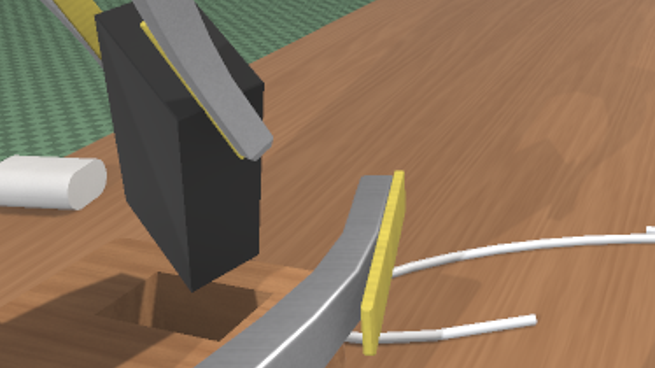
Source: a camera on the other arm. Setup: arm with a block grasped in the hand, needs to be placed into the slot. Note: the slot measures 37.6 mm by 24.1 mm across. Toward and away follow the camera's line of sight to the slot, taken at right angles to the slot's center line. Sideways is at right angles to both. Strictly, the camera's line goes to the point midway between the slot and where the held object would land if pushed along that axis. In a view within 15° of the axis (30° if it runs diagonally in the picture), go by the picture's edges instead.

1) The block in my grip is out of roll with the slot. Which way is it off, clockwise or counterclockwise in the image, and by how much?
Clockwise, by 25°.
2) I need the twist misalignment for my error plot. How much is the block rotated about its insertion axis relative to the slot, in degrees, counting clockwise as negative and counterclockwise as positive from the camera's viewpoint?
-25°
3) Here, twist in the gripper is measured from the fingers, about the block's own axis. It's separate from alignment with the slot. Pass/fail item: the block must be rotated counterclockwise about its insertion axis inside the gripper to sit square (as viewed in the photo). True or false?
True
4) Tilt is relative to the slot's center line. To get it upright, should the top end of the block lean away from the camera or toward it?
away
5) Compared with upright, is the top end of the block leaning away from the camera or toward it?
toward
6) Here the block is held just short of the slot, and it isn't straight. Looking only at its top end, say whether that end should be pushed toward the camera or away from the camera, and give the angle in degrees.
Away from the camera, 34°
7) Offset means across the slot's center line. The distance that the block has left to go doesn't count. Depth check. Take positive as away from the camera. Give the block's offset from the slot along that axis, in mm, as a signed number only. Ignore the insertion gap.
+5
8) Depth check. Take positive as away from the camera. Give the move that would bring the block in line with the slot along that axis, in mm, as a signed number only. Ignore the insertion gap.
-5
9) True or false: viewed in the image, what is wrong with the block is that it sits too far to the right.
True
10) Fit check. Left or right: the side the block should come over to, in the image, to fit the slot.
Left
